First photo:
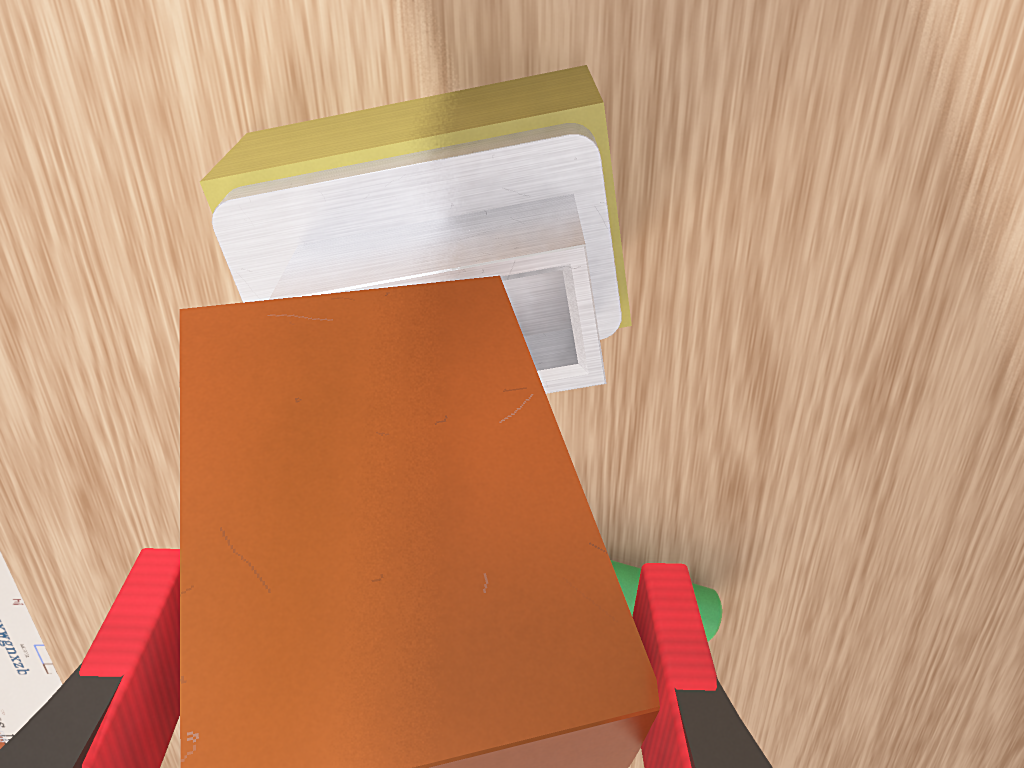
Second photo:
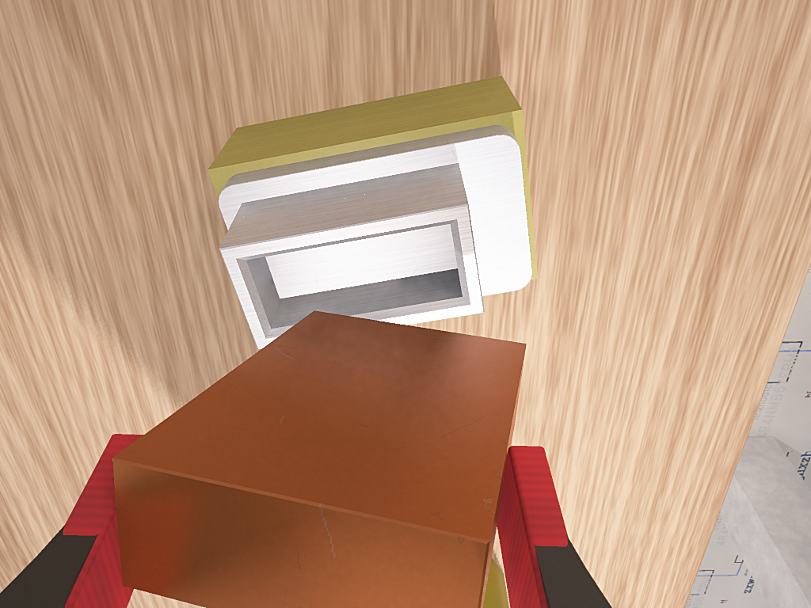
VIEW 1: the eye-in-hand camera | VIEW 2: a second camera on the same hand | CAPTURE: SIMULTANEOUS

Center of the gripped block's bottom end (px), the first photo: [350, 335]
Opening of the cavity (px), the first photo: [442, 345]
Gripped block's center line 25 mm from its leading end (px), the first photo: [369, 433]
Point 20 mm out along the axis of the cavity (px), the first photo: [437, 392]
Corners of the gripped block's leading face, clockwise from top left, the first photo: [179, 307], [499, 274], [490, 358], [204, 395]
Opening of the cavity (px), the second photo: [356, 282]
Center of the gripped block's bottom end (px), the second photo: [413, 366]
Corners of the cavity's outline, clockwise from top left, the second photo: [244, 263], [450, 226], [463, 300], [270, 332]
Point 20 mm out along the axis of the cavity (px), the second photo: [352, 320]
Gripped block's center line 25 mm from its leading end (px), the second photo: [389, 403]
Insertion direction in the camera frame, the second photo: [-0.01, -0.53, 0.85]
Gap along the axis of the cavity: 21.5 mm
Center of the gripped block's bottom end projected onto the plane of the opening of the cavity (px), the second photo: [411, 323]
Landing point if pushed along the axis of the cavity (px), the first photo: [365, 288]
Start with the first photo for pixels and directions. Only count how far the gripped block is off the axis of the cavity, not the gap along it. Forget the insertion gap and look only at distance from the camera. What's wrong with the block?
Too close to the camera.
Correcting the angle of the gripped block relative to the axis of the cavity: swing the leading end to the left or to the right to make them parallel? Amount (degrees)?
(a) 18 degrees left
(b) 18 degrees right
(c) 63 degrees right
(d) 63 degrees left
b
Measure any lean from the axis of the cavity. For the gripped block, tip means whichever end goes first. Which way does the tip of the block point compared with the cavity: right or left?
Left
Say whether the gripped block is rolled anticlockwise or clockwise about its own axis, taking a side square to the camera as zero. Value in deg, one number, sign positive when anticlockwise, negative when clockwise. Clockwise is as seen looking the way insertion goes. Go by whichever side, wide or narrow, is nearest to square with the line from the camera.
-5
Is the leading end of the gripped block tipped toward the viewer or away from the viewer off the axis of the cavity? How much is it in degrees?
13 degrees toward
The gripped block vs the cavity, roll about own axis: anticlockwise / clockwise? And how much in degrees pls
14 degrees clockwise
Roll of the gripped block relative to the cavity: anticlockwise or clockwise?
Clockwise
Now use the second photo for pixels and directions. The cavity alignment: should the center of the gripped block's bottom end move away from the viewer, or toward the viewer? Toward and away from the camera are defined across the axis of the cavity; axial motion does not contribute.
Toward
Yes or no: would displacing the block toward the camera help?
Yes
